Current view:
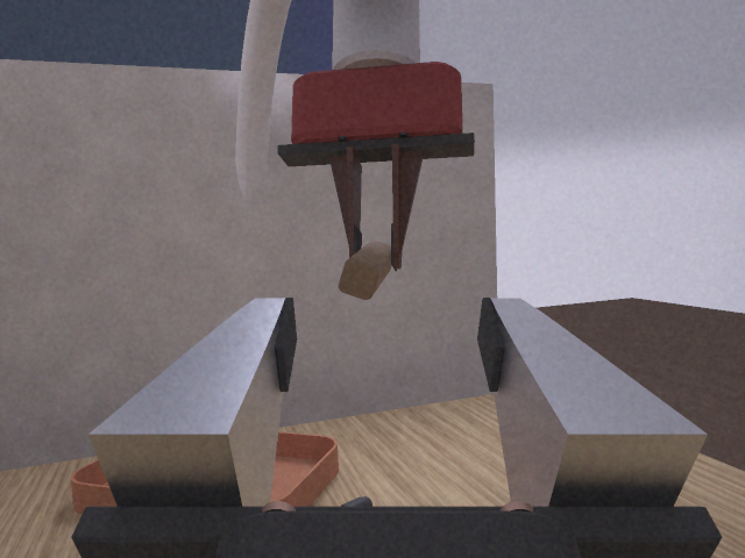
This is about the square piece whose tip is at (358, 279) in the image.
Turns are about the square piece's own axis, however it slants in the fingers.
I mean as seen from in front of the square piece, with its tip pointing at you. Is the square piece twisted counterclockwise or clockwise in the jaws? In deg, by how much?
clockwise, 20°
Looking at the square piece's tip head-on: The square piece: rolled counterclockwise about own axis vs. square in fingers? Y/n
no
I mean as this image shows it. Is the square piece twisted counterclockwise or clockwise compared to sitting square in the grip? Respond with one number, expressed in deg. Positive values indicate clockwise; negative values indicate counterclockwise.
20
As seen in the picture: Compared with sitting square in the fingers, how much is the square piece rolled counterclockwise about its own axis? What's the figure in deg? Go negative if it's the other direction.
-20
